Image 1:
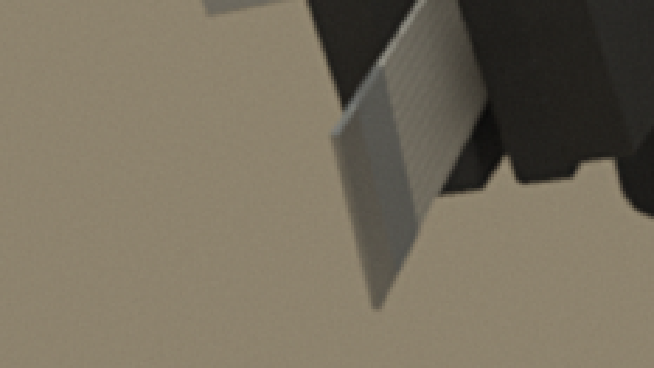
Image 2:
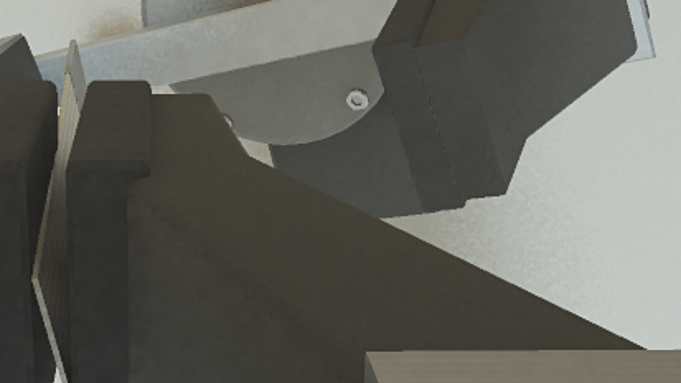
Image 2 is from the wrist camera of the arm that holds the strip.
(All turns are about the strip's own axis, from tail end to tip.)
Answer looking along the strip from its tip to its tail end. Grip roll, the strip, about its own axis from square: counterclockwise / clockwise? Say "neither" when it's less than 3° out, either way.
clockwise
